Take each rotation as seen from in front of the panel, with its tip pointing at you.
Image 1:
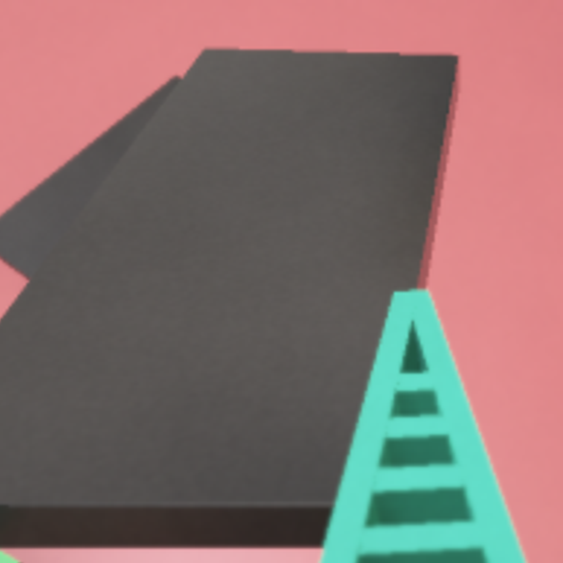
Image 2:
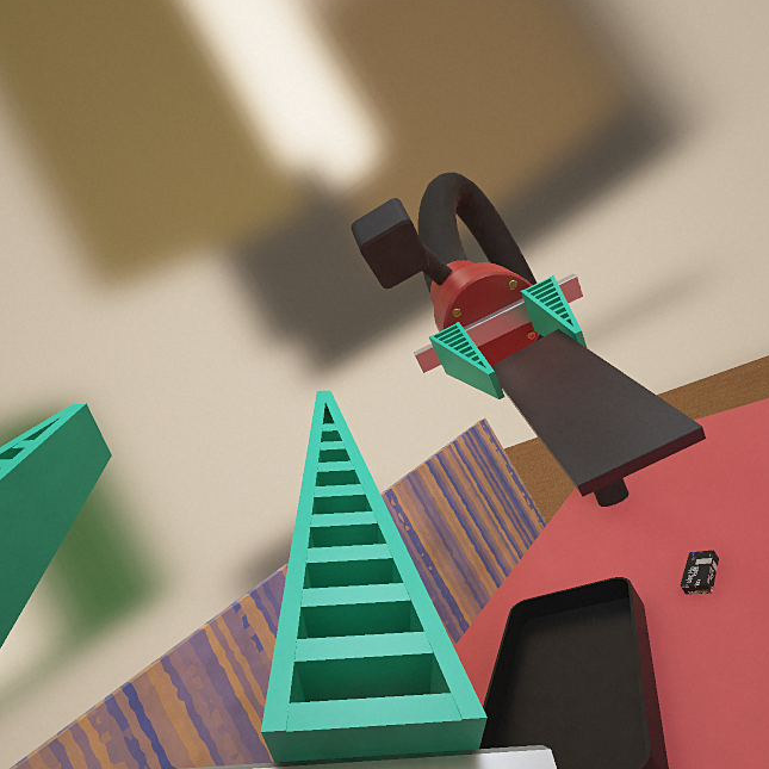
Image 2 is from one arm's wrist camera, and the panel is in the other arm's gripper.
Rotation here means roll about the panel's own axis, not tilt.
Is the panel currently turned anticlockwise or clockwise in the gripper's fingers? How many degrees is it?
Anticlockwise, 5°

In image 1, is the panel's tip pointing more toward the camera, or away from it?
Away
